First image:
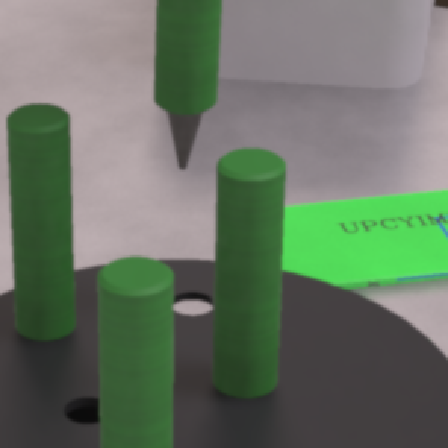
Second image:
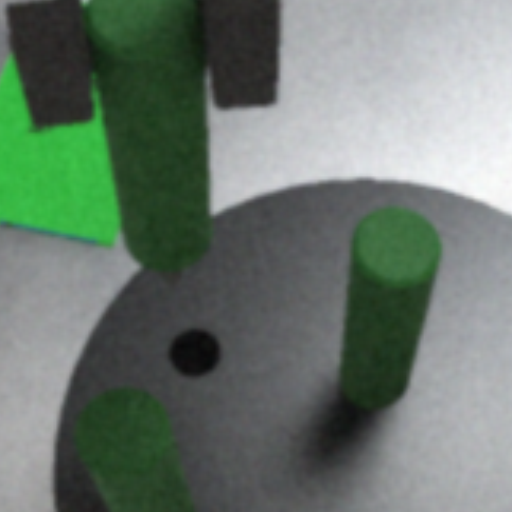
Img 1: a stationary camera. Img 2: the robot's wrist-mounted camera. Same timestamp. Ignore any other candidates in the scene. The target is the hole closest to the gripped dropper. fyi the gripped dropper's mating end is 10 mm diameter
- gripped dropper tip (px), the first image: (182, 167)
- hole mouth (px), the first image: (192, 303)
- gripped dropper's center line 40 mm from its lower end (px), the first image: (188, 19)
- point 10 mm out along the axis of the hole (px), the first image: (192, 269)
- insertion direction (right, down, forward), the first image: [0.06, 0.85, 0.52]
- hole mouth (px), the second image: (194, 352)
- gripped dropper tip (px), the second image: (172, 283)
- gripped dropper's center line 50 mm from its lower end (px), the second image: (156, 130)
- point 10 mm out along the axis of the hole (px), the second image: (191, 334)
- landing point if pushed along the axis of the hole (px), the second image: (190, 364)
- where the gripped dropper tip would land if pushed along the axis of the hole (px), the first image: (181, 303)
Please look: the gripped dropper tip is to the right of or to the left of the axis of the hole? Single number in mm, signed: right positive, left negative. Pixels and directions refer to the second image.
-2
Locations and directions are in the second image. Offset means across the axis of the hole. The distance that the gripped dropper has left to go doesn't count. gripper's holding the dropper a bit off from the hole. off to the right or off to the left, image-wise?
to the left
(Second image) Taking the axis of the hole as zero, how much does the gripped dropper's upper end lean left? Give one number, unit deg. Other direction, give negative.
-3
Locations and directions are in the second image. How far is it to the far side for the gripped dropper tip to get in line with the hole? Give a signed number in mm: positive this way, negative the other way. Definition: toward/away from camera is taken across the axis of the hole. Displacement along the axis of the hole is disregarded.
+2
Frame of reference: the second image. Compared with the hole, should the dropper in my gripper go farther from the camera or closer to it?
It should go farther from the camera.
